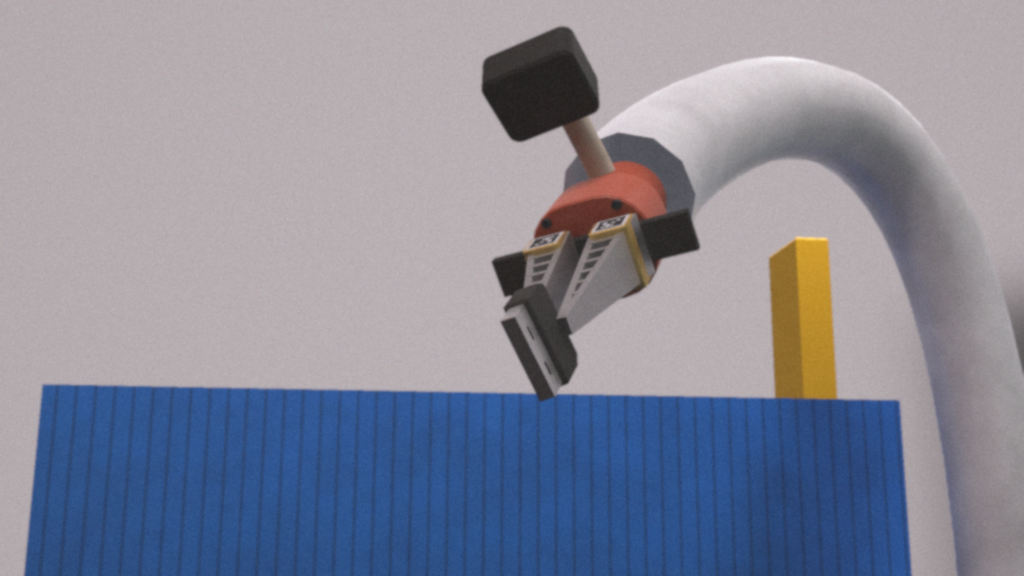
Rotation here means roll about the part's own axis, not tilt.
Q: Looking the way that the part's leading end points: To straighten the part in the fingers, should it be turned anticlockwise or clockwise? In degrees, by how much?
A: Anticlockwise, 6 degrees
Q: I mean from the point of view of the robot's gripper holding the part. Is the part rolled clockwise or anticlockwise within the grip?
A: Clockwise
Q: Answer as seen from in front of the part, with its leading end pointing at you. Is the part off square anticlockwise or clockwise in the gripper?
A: Anticlockwise
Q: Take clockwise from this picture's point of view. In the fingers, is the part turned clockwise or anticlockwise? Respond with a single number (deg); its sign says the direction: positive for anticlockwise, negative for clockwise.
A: +6
